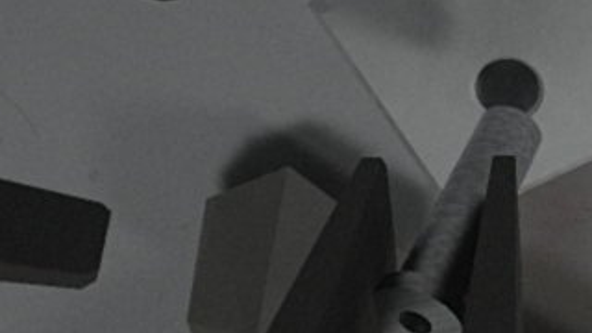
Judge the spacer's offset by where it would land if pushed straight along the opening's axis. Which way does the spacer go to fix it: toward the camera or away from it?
Away from the camera, 0.8 mm.
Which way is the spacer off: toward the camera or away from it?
Toward the camera, 0.8 mm.
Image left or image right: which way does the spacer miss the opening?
Image right
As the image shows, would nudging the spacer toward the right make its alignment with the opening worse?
Yes
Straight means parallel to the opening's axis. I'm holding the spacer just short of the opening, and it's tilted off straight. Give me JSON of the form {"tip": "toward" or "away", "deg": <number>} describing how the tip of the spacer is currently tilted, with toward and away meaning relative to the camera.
{"tip": "toward", "deg": 16}
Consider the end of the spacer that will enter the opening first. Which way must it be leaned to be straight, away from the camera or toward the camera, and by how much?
Away from the camera, 16°
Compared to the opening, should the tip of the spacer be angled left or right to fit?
Left.
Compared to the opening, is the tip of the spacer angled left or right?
Right.
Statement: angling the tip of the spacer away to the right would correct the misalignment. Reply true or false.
false
